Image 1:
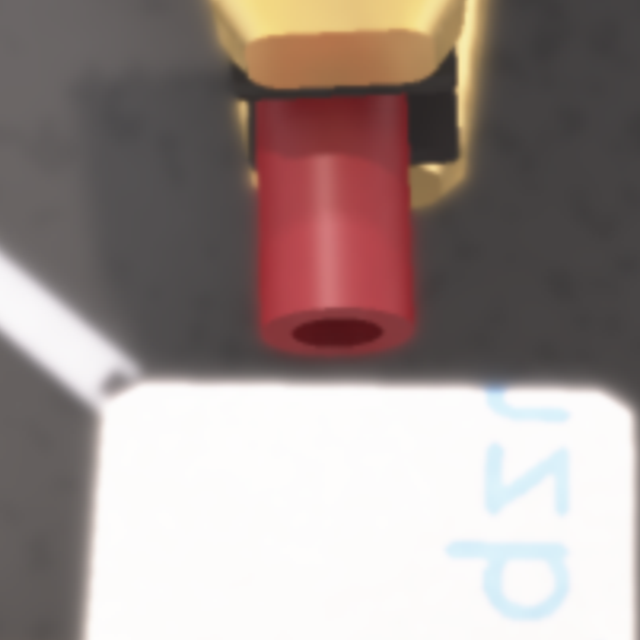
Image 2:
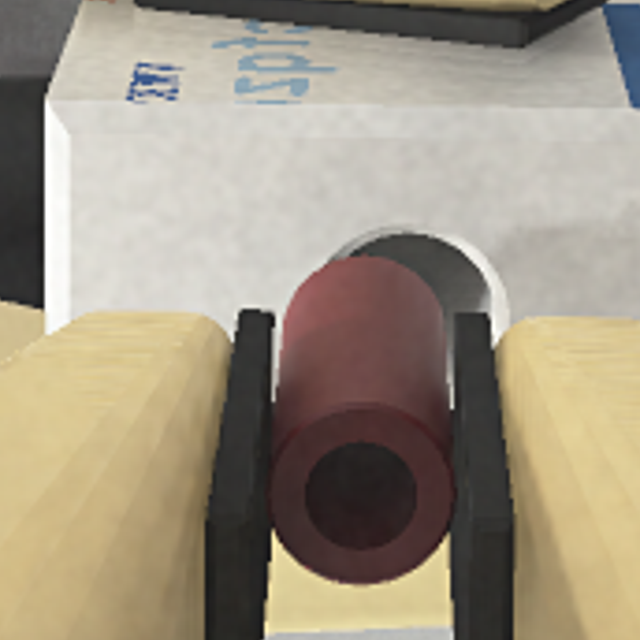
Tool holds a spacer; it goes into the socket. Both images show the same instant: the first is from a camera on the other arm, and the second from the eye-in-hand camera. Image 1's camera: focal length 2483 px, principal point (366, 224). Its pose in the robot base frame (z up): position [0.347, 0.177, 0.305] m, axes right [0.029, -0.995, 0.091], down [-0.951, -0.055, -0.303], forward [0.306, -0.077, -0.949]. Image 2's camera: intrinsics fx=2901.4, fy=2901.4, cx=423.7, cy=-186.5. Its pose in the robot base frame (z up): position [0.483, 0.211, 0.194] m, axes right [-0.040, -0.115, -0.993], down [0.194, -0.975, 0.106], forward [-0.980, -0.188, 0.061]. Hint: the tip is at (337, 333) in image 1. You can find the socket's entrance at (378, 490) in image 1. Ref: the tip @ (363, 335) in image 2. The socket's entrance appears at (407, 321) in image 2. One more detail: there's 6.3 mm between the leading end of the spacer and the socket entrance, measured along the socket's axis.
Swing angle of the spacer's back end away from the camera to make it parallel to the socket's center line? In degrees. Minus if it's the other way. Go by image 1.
0

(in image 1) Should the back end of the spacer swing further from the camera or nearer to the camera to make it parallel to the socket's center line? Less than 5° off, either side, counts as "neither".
neither

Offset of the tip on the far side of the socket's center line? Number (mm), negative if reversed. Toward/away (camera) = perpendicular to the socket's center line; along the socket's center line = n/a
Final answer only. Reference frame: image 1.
-1.7

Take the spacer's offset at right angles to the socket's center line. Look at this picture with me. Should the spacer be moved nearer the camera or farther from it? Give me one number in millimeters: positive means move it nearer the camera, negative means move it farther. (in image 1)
-1.7 mm

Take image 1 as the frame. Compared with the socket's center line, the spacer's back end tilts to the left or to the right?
Left

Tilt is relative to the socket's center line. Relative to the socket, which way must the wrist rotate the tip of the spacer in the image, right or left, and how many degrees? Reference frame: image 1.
Left, 4 degrees

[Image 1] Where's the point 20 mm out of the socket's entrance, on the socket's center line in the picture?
(392, 53)

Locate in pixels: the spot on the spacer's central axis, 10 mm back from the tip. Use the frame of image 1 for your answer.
(331, 113)

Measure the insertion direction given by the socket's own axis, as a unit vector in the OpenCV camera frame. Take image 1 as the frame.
[-0.03, 0.93, -0.36]

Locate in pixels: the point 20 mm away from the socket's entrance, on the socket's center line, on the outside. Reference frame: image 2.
(413, 530)

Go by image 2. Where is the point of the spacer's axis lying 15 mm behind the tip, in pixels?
(361, 470)

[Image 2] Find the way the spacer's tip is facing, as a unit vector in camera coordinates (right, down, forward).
[-0.02, -0.13, 0.99]

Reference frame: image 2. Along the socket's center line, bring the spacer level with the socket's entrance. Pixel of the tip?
(364, 279)

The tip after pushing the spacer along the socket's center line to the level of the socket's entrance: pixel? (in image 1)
(331, 478)
